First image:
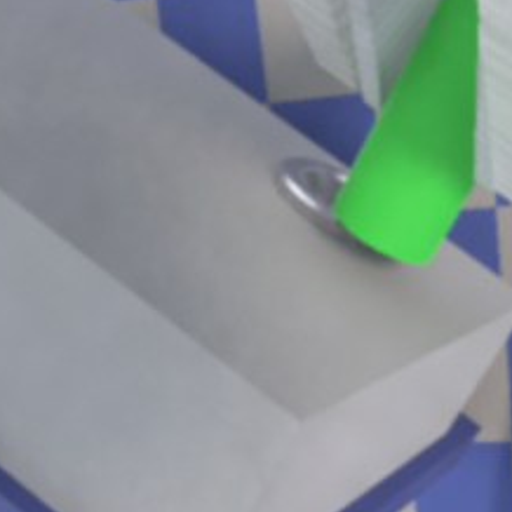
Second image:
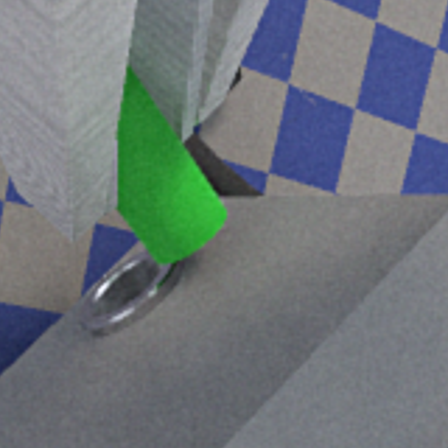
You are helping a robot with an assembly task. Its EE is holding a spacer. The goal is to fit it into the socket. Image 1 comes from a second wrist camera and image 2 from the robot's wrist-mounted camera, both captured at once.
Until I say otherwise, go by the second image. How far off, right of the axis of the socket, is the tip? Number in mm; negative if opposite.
+10.9
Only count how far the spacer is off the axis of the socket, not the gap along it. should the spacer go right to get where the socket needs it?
no
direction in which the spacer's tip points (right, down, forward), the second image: [0.58, 0.68, 0.45]
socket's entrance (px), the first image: [351, 198]
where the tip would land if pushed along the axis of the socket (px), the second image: [199, 248]
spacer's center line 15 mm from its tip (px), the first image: [455, 99]
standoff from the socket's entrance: 2.2 mm
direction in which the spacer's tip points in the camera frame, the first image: [-0.50, 0.75, 0.43]
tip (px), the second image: [190, 235]
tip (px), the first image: [382, 231]
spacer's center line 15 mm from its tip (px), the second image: [123, 141]
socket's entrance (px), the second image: [126, 284]
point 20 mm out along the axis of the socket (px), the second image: [37, 170]
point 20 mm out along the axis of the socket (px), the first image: [438, 33]
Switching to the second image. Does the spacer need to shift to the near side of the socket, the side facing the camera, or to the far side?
far
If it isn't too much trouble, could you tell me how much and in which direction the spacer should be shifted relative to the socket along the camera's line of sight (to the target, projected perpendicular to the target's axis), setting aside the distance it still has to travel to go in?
6.1 mm away from the camera
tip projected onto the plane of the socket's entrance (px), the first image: [372, 249]
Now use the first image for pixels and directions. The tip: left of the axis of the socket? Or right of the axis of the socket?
right
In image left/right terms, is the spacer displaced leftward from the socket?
No
